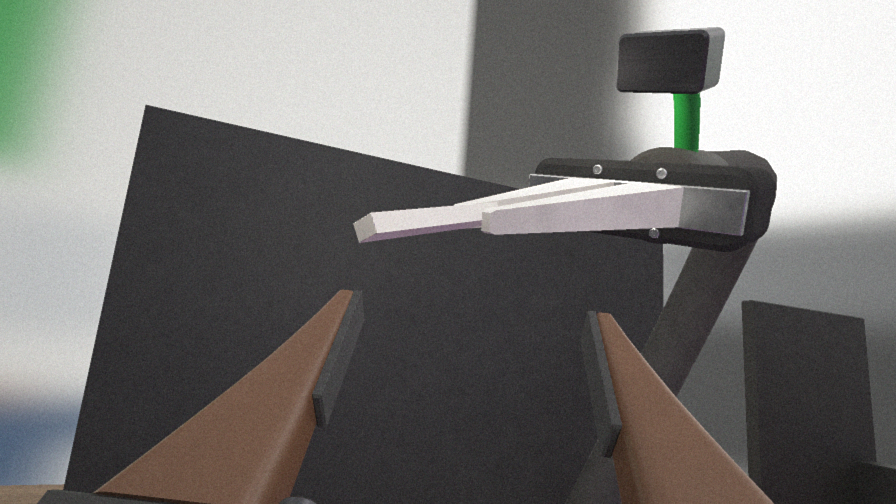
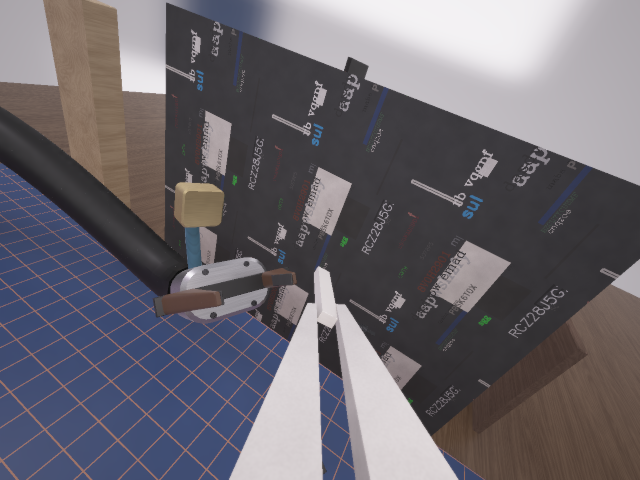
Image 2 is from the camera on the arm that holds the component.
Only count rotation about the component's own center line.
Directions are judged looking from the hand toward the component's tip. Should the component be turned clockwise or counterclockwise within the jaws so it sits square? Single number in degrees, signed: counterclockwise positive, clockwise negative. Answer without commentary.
27
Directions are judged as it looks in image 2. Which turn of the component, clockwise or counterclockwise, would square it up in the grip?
Counterclockwise
